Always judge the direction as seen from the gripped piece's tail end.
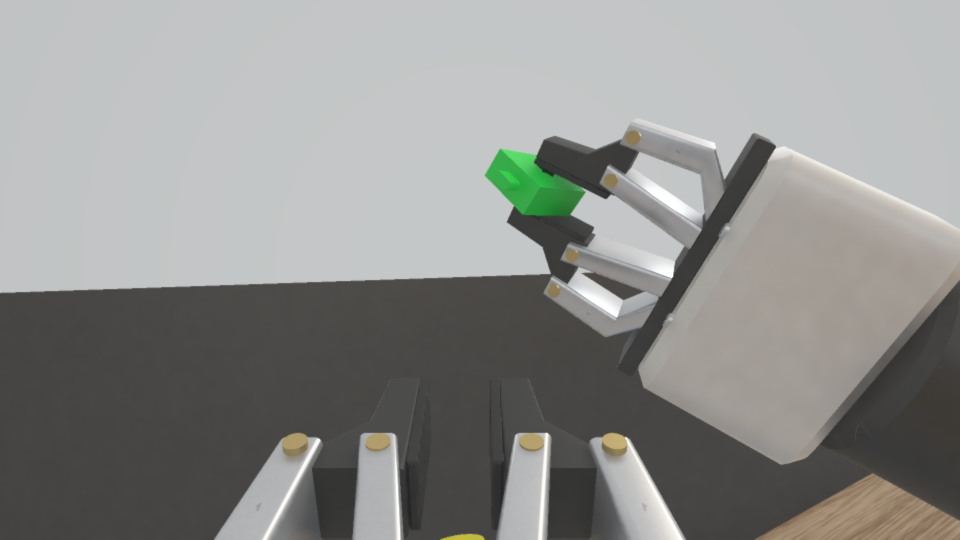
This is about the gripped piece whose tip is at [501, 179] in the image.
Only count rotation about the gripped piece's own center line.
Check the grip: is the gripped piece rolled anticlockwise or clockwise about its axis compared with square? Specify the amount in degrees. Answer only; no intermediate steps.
Anticlockwise, 8°
